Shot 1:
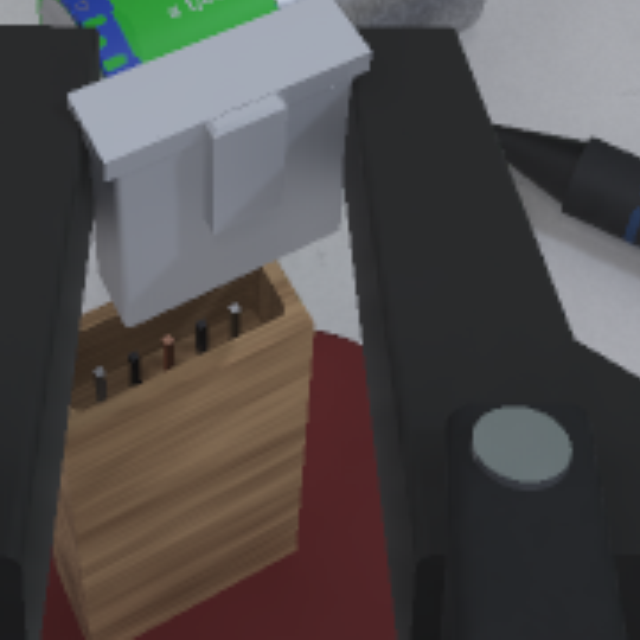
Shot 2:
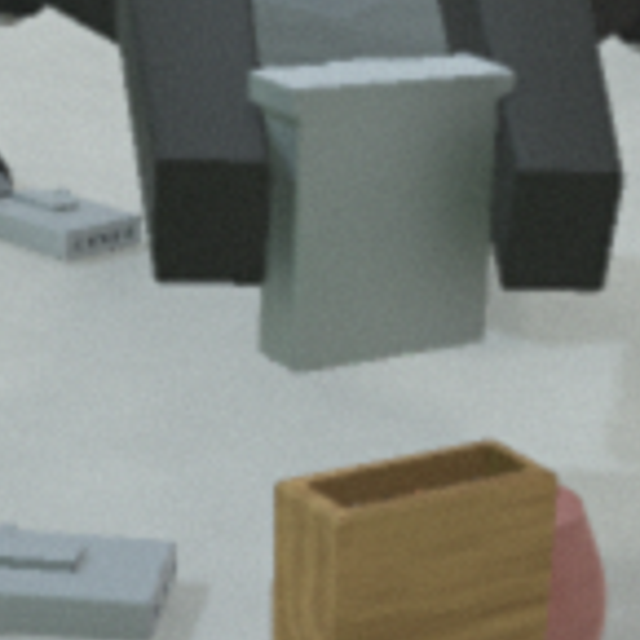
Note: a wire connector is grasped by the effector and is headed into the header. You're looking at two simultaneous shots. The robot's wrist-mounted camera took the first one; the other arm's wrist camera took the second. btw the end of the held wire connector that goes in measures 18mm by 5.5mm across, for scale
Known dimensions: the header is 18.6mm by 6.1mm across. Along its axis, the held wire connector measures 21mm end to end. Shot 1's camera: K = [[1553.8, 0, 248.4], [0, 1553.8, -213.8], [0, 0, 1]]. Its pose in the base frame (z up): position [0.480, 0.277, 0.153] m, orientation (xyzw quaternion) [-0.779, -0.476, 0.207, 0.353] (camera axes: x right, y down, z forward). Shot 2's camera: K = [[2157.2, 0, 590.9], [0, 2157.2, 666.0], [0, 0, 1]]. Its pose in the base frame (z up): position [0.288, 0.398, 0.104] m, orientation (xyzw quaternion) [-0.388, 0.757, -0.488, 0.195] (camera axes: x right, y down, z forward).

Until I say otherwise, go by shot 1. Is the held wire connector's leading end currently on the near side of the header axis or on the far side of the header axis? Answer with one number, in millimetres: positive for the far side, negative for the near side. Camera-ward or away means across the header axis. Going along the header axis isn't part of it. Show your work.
Shot 1: leading end at [220, 250], header at [167, 330]
Shot 2: leading end at [373, 348], header at [419, 475]
Let g be the gap along the axis, d the offset away from shot 1's camera, and s the offset to the right in shot 1
s ≈ 4.2 mm
In shot 1 it looks 5.4 mm out along the axis: 0.49 g + 0.87 d - 0.03 s = 5.4
In shot 2 it looks 9.7 mm out along the axis: 0.93 g - 0.37 d - 0.07 s = 9.7
Solving: g = 10.8 mm, d = 0.2 mm
So: +0.2
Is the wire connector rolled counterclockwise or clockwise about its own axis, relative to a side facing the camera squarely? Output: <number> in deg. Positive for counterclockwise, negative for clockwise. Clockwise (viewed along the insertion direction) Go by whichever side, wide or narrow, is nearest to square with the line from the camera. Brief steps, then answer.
Across its leading end, its midline runs from [110, 300] to [324, 203]
Square to the camera, that would run from [100, 250] to [340, 250]
So it's rolled about 27° counterclockwise
So: +27
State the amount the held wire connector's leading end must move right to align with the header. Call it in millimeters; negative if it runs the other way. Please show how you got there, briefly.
Leading end at [220, 250], header at [167, 330]
Gap along the axis ≈ 10.8 mm
Pushed straight in, it lands at [220, 325]
Its miss has a component of 52.7 px right
Scale that way ≈ 12.57 px/mm
Offset = 52.7 / 12.57 = 4.2 mm
So: -4.2
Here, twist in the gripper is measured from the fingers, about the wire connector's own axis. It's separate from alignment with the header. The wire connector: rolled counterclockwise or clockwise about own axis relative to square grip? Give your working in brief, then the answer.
Across its leading end, its midline runs from [110, 300] to [324, 203]
Square in the fingers, that would run from [100, 250] to [340, 250]
So it's rolled about 27° counterclockwise
So: Counterclockwise
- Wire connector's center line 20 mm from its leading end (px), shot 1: [221, 85]
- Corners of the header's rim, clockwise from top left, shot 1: [44, 348], [253, 252], [289, 312], [74, 415]
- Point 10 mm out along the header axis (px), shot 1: [165, 261]
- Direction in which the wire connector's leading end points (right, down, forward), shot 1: [-0.01, 0.75, 0.66]
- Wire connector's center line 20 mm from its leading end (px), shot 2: [383, 90]
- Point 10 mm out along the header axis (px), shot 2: [425, 357]
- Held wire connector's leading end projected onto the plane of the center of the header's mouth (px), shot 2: [368, 477]
